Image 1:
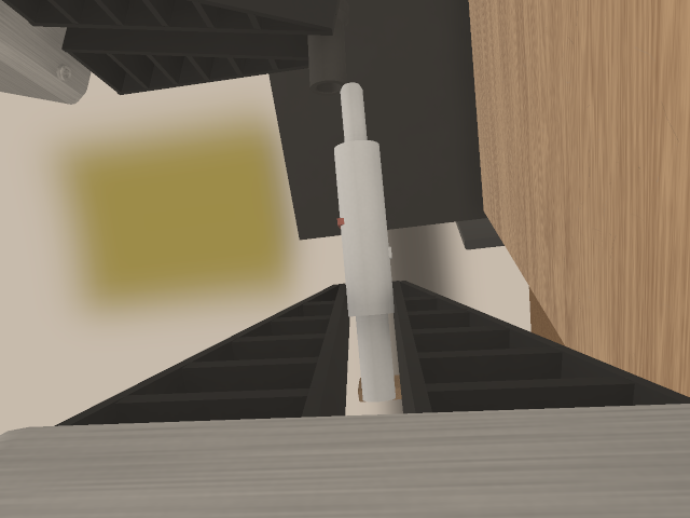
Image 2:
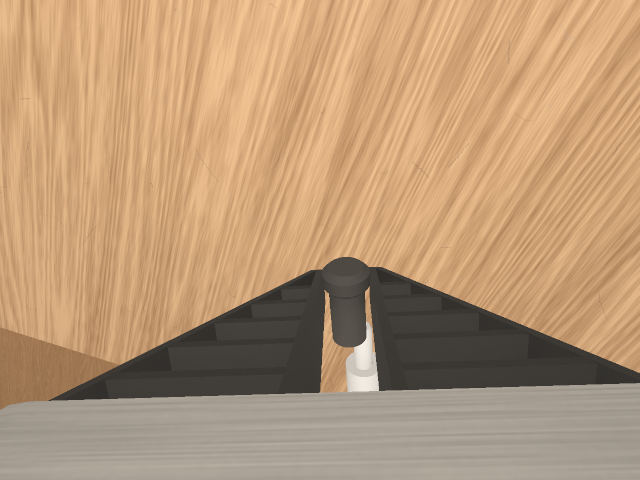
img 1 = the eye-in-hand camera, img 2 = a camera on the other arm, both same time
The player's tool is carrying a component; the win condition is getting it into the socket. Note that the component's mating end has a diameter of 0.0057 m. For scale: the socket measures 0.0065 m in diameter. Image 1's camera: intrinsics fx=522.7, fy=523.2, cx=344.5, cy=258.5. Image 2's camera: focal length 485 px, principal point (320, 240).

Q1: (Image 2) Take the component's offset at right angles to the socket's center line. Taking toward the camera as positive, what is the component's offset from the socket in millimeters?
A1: -6.1 mm
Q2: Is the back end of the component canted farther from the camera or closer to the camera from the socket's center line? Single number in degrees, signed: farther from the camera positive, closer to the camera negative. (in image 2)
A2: 2.2
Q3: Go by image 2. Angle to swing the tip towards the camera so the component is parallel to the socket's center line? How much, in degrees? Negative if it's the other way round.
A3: -2.2
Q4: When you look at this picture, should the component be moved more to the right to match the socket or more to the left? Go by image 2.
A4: left
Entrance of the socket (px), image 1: (328, 88)
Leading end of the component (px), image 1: (350, 86)
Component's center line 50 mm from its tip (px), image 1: (368, 280)
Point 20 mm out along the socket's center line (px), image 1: (332, 162)
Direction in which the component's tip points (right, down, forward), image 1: [-0.09, -0.99, 0.08]
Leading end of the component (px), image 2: (362, 325)
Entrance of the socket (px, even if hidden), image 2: (349, 335)
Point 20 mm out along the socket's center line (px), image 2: (352, 384)
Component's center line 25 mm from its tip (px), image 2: (364, 382)
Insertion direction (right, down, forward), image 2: [-0.08, -0.86, -0.50]
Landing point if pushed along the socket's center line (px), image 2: (362, 321)
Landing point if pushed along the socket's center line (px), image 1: (350, 80)
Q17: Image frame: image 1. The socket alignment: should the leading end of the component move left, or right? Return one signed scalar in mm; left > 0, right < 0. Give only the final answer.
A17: 5.9
